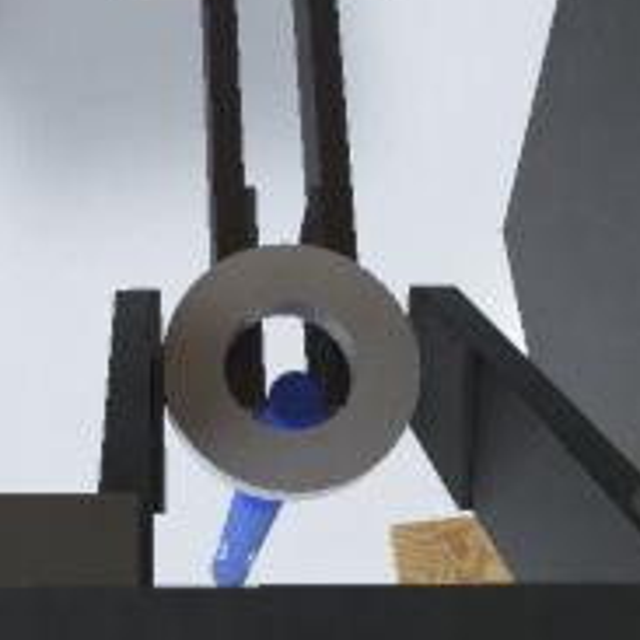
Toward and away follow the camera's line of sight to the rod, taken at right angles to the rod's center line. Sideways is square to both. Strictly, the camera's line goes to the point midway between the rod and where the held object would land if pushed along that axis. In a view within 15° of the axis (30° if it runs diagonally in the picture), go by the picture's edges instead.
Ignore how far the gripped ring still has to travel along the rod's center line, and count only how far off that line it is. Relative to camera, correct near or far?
Near
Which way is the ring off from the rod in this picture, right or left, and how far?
Left, 2.1 mm
